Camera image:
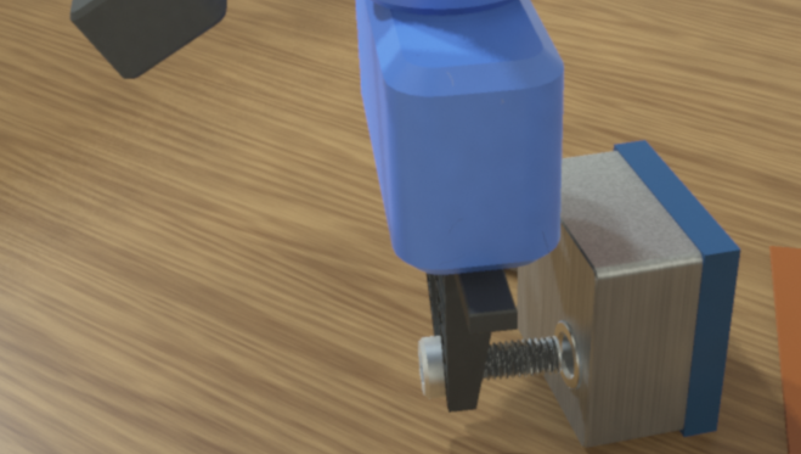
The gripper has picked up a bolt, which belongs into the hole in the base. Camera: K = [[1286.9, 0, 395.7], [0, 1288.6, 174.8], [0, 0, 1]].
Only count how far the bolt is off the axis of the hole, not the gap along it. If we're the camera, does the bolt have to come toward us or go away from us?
away from us
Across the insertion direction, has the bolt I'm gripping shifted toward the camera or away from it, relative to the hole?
It has shifted toward the camera.
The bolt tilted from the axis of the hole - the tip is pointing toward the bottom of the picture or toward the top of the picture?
down
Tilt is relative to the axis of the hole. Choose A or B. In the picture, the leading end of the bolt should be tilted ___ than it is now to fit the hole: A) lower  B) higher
B
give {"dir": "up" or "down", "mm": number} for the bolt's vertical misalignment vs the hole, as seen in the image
{"dir": "up", "mm": 0.7}
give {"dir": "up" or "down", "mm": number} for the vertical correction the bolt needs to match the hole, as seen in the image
{"dir": "down", "mm": 0.7}
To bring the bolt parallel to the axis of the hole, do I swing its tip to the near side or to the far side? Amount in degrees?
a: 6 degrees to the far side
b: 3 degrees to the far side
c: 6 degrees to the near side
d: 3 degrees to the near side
a
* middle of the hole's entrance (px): [565, 355]
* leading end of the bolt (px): [557, 354]
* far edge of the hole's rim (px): [559, 356]
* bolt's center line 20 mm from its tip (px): [493, 361]
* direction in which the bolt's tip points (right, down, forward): [0.99, -0.09, 0.07]
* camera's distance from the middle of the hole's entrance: 40.7 cm
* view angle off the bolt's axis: 79 degrees
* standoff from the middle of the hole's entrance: 3.6 mm
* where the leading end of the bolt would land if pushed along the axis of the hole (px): [568, 352]
